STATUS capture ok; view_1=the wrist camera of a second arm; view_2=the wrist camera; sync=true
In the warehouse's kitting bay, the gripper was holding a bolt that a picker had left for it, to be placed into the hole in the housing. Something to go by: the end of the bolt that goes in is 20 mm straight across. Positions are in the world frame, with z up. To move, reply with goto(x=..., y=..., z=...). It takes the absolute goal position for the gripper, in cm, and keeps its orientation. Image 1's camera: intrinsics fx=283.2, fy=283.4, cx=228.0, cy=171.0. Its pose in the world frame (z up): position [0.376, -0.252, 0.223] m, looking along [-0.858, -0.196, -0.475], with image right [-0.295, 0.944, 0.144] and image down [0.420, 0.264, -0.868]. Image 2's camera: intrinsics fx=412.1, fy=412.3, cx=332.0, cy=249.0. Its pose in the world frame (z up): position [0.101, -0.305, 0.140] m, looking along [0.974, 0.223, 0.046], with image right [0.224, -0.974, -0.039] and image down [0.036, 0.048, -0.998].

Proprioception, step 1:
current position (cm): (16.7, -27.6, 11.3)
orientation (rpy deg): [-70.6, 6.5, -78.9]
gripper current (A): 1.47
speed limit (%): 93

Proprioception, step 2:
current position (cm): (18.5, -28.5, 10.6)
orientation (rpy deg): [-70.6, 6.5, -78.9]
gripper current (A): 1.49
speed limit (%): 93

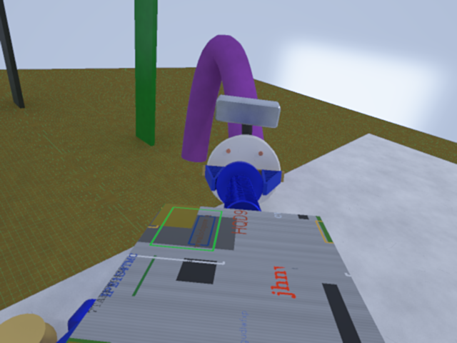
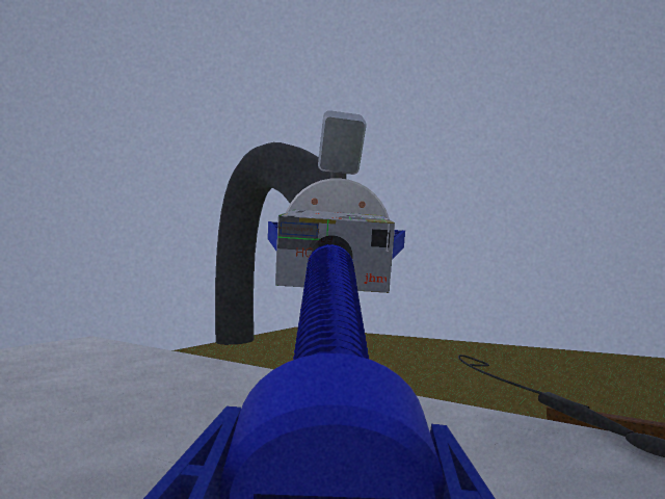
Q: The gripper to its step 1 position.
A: goto(x=16.7, y=-27.6, z=11.3)
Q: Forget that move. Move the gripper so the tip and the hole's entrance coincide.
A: goto(x=21.0, y=-28.0, z=11.1)
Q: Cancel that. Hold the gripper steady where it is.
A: goto(x=18.5, y=-28.5, z=10.6)
